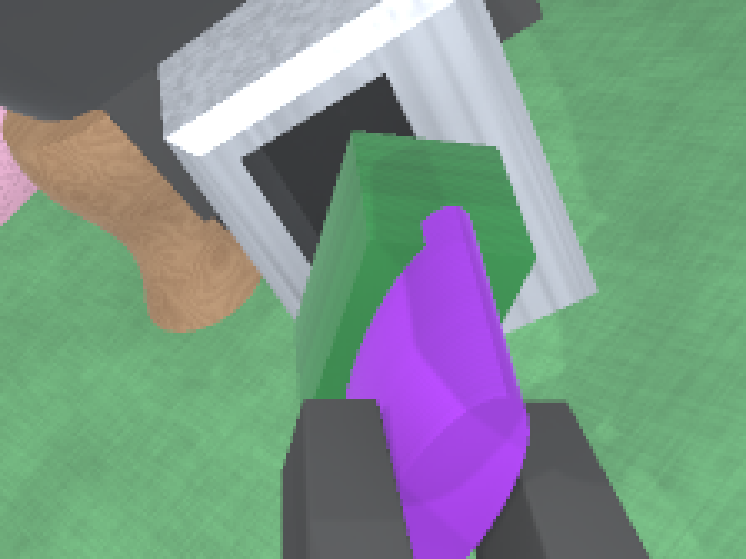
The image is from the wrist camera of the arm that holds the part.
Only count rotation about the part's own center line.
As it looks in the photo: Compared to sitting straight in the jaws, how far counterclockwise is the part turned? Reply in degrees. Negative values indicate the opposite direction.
-2.7
